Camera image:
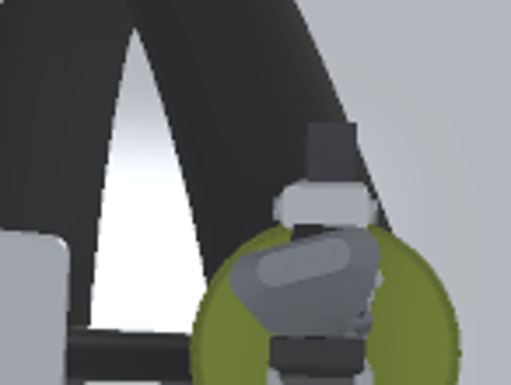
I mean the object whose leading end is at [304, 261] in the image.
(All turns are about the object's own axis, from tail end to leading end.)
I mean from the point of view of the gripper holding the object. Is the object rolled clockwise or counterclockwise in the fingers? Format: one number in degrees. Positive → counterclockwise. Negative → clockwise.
-16
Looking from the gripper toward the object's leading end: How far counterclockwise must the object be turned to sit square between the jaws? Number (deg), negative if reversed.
+16
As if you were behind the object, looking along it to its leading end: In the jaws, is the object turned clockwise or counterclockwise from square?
clockwise
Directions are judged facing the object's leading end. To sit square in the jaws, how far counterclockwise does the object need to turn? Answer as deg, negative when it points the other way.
-16
